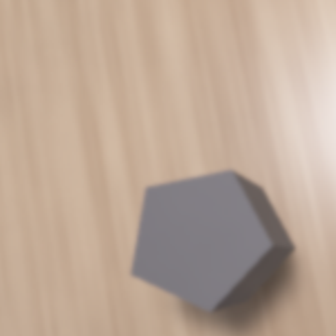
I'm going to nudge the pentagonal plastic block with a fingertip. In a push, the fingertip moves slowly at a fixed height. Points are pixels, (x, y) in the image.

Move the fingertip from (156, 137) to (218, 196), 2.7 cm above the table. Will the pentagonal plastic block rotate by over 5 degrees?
Yes
